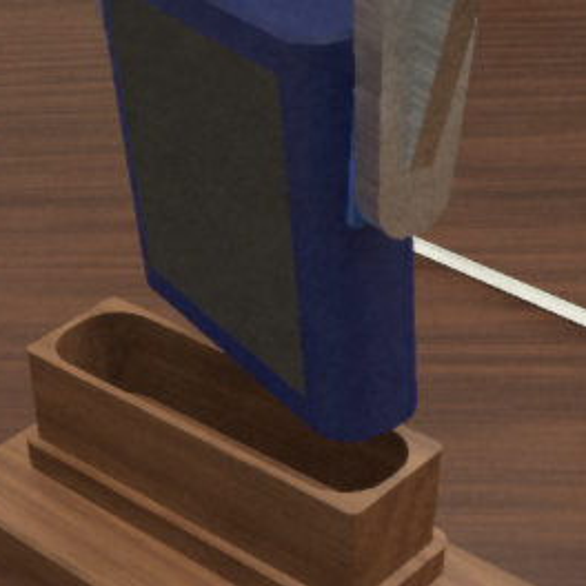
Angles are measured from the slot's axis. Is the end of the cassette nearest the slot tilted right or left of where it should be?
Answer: right
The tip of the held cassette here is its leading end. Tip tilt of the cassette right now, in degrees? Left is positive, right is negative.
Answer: -5°
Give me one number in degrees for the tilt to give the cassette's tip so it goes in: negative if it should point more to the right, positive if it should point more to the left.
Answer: +5°
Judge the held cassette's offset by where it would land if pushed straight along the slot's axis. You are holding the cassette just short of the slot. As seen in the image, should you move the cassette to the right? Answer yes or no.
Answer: No
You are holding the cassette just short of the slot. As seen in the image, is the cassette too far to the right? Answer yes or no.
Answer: Yes
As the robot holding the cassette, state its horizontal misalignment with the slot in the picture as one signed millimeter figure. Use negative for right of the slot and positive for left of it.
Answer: -7 mm
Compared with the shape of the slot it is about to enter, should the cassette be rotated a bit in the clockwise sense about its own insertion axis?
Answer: No
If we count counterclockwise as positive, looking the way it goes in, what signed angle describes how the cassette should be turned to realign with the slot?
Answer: 19°
